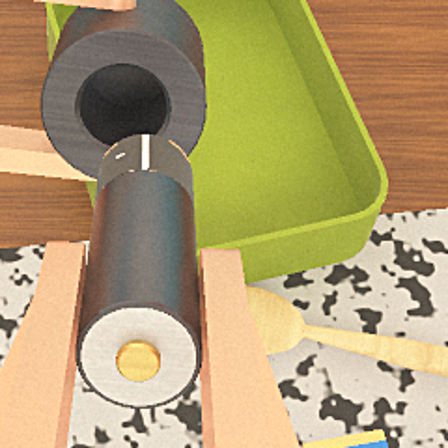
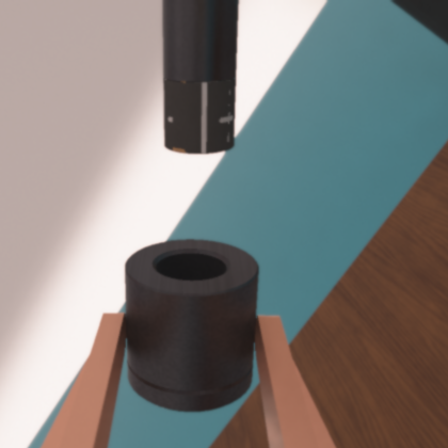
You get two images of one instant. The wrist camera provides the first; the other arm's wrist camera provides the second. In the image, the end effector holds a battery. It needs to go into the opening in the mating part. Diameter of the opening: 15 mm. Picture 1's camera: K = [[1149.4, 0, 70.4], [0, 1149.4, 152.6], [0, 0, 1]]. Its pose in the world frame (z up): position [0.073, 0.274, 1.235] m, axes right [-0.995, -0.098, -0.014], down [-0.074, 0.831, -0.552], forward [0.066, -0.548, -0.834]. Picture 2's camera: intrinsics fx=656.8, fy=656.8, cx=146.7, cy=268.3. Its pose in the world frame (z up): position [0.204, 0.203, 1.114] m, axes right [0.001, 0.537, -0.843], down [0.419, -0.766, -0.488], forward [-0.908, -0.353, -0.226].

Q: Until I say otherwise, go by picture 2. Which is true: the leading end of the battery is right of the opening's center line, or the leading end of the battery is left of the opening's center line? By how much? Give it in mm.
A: 1 mm right
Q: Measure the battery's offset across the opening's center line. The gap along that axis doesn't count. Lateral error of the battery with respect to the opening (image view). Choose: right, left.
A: Right
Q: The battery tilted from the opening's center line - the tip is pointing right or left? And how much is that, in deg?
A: 0 degrees
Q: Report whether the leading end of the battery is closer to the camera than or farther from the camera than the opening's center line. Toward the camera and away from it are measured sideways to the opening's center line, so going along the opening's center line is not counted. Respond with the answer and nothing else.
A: farther
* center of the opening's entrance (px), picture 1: (122, 109)
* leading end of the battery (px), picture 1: (145, 176)
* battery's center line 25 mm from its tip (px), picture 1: (142, 253)
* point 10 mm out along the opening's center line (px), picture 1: (119, 131)
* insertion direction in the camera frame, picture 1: [0.09, -0.39, 0.92]
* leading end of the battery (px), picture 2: (198, 146)
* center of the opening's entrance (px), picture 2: (191, 263)
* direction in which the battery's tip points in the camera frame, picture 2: [0.02, 0.91, 0.41]
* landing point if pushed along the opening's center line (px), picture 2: (196, 254)
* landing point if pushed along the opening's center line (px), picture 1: (149, 119)
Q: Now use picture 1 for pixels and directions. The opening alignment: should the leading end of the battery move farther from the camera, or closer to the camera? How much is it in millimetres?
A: 1 mm closer
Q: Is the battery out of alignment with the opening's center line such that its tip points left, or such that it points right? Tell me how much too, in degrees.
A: 1 degree left
